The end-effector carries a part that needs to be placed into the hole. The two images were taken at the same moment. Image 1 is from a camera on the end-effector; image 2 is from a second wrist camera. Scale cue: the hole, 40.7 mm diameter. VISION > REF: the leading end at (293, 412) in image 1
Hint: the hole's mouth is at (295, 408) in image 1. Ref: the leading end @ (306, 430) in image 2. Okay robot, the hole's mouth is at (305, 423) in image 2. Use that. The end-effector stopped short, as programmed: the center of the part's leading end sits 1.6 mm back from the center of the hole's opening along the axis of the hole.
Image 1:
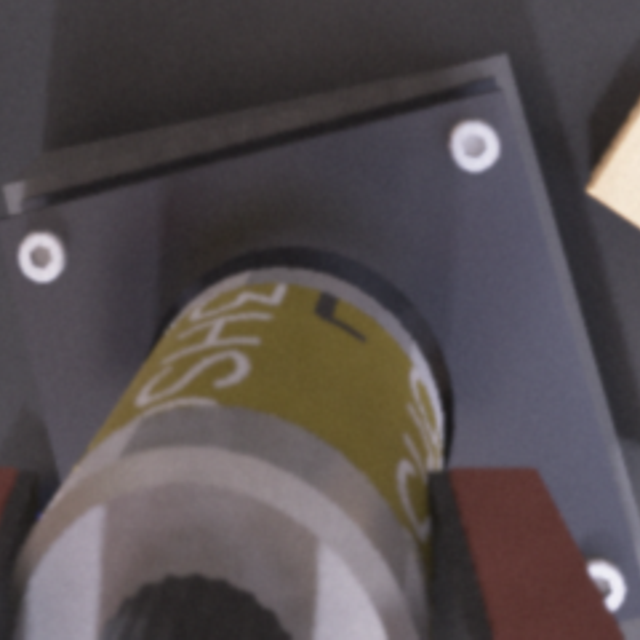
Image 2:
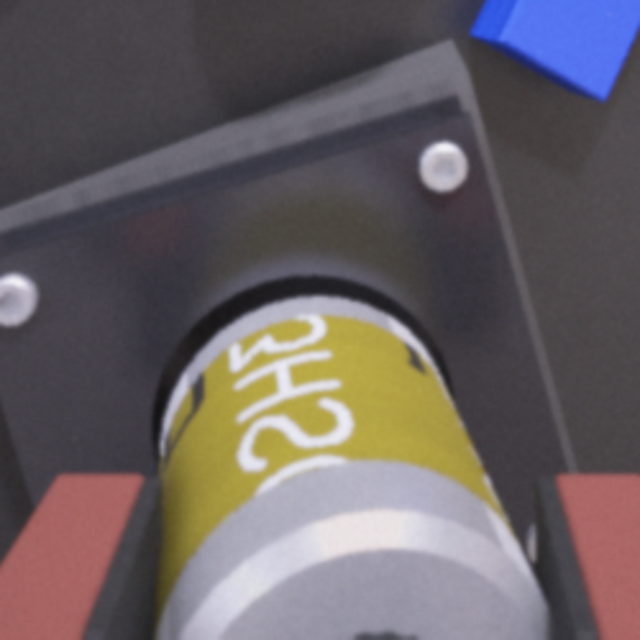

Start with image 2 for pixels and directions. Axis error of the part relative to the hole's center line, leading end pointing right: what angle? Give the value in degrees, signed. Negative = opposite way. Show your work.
Leading end at (306, 430)
30 mm back along its center line: (337, 587)
If it were straight, that would be at (314, 594)
The difference has a component of 23.9 px right
At about 9.61 px/mm, that's 23.9 / 9.61 = 2.5 mm
Its tail end leans asin(2.5 / 30) = 5° that way, so its leading end points left
So: -5

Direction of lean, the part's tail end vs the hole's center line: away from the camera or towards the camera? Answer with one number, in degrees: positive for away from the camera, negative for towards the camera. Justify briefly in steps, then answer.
If it were straight, the part would be seen about 30° from end-on
It's seen about 30° from end-on
Its tail end leans 30 - 30 = 0°
So: 0
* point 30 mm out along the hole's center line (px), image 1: (272, 543)
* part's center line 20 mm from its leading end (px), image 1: (264, 499)
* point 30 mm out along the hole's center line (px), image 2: (312, 583)
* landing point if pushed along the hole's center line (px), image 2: (305, 424)
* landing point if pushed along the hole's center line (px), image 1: (294, 407)

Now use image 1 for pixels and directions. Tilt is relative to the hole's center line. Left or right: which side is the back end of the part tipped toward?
Left

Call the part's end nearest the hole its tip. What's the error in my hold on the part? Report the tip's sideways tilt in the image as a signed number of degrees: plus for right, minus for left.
4°
